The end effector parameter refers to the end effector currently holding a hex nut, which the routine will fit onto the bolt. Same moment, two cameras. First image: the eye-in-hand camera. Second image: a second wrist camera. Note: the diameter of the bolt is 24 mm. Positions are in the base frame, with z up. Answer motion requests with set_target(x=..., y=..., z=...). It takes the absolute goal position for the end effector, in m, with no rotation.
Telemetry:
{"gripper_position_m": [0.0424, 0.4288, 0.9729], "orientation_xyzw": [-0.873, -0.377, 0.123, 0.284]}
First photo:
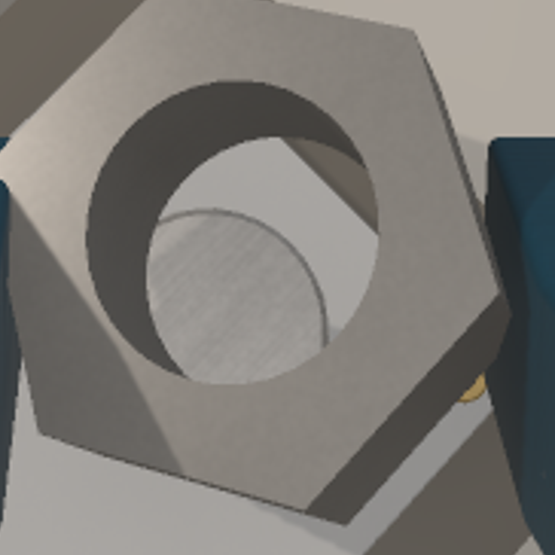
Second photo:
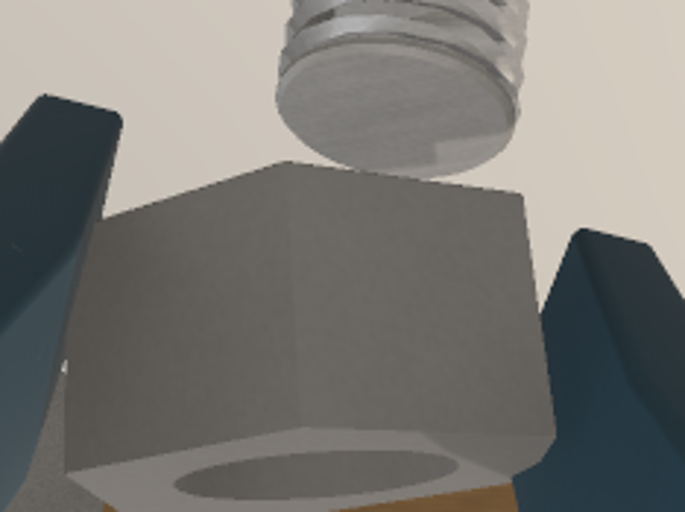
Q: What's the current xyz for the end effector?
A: [0.0424, 0.4288, 0.9729]
